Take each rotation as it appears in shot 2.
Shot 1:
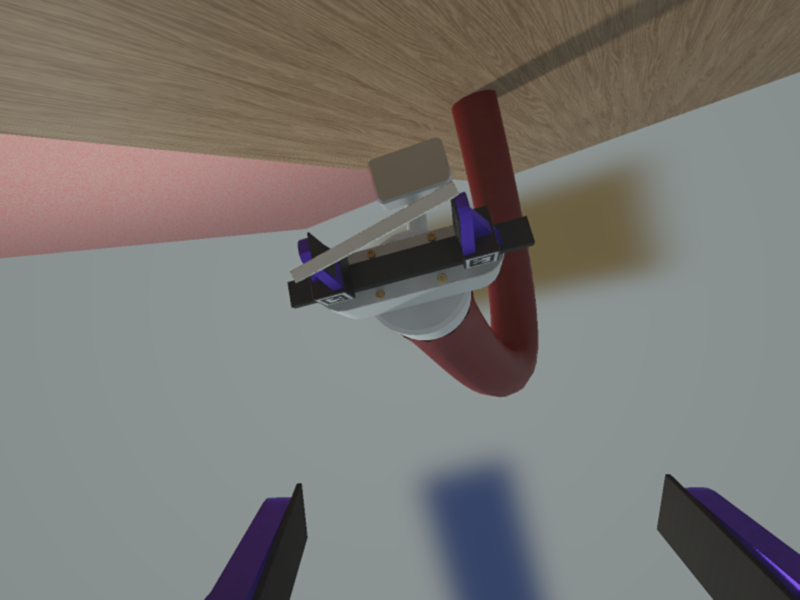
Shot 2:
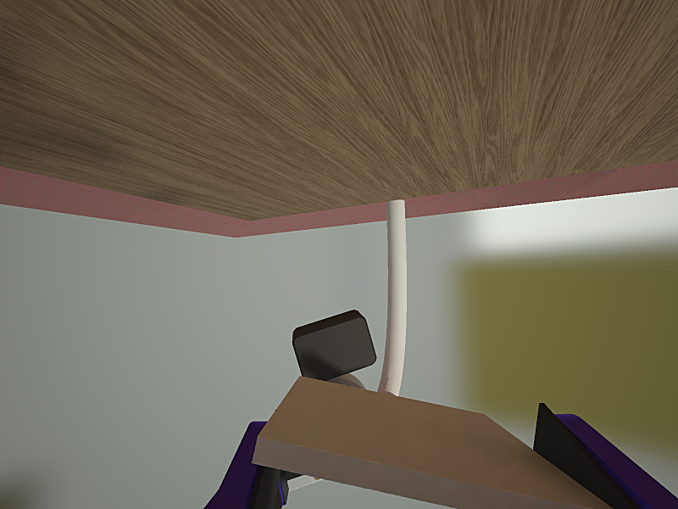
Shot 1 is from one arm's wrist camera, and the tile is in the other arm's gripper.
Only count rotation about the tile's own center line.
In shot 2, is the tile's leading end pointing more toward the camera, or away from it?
away
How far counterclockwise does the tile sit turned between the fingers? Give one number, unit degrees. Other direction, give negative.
-12
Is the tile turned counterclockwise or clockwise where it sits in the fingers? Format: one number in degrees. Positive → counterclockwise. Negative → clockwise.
-12
